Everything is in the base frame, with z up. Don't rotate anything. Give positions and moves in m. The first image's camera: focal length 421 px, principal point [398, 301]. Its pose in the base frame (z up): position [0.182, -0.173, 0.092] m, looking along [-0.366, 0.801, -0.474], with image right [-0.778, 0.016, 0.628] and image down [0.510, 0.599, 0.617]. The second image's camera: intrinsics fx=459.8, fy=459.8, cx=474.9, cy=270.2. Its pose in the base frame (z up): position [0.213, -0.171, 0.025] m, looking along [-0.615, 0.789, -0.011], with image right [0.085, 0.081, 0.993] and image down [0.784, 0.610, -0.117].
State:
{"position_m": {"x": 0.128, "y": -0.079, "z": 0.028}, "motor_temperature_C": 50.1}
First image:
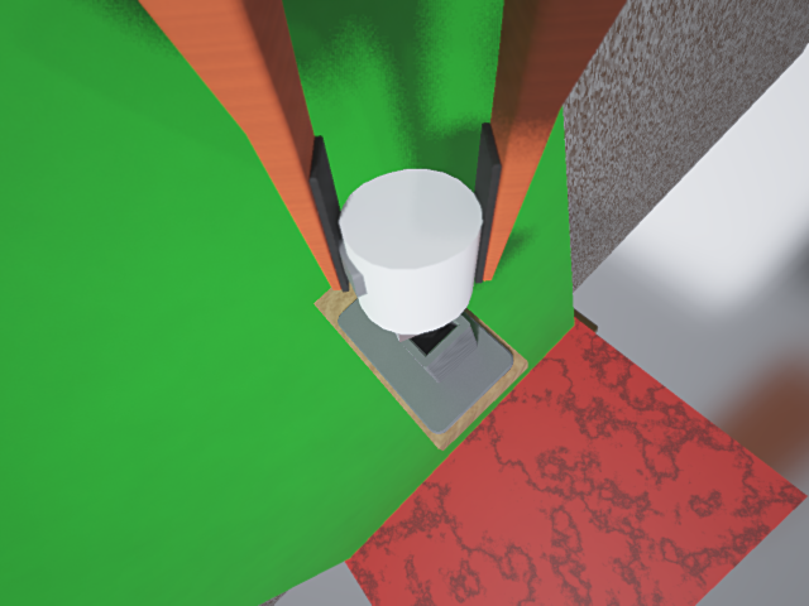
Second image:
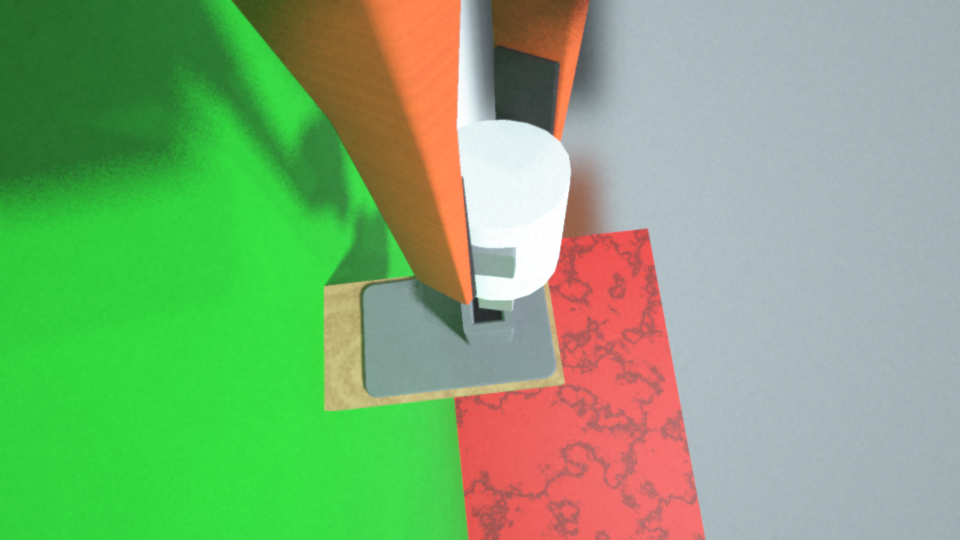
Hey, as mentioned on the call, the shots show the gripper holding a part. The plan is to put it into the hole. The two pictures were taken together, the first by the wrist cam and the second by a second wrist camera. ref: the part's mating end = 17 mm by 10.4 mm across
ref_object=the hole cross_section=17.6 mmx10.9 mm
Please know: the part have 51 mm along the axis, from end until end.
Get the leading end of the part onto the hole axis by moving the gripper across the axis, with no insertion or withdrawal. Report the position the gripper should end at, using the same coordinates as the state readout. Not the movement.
{"x": 0.124, "y": -0.080, "z": 0.023}
